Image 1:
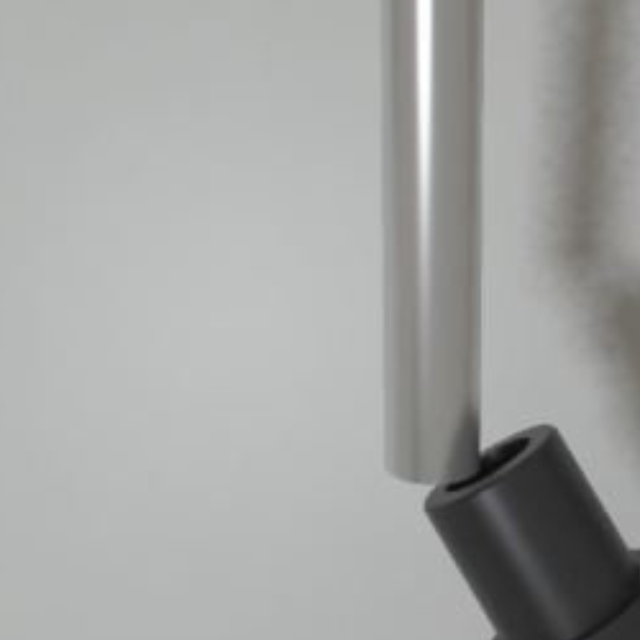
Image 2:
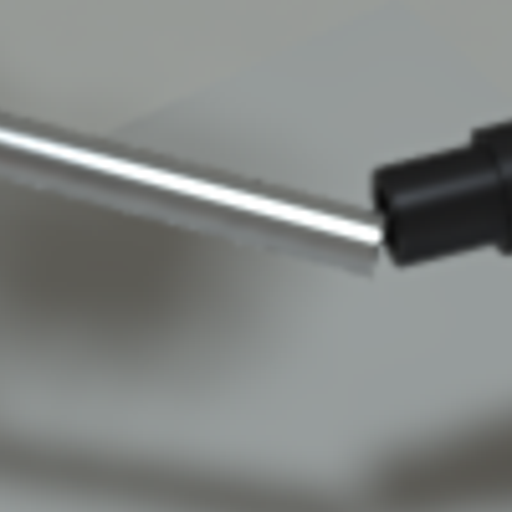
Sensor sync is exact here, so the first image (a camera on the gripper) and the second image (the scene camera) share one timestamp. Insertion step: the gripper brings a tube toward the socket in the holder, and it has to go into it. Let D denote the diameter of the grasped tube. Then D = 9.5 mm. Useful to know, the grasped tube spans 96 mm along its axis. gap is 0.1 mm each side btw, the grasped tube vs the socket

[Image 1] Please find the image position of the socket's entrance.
x=488, y=464
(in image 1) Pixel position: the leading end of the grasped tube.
x=432, y=463
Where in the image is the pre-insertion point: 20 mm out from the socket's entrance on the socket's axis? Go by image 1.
x=383, y=288
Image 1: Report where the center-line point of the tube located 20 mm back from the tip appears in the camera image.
x=432, y=267
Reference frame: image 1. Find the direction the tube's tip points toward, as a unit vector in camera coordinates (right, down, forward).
[0.00, 0.98, 0.19]
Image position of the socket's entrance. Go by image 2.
x=386, y=218
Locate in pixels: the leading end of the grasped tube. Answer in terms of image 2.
x=378, y=246
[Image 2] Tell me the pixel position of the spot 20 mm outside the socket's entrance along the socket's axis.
x=255, y=251
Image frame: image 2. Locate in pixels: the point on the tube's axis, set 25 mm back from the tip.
x=213, y=201
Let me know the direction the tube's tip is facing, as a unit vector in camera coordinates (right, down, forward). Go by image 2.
[0.96, 0.26, -0.12]
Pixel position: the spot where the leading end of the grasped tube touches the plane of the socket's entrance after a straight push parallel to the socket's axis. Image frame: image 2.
x=396, y=241
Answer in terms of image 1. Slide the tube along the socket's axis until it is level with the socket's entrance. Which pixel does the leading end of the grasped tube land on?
x=446, y=487
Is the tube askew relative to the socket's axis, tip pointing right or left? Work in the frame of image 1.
left
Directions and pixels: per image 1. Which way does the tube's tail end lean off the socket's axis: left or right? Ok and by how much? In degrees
right, 29 degrees
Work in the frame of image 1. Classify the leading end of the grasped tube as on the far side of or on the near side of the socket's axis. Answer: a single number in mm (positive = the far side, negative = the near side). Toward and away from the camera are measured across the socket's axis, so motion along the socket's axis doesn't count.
1.2
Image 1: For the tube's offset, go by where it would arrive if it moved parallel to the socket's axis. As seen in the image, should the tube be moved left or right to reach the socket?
Right
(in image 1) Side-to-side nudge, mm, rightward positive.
4.7 mm
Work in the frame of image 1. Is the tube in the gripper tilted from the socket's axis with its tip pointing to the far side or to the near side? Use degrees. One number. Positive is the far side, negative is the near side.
17
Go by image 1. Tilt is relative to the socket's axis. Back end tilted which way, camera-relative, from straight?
Toward the camera.
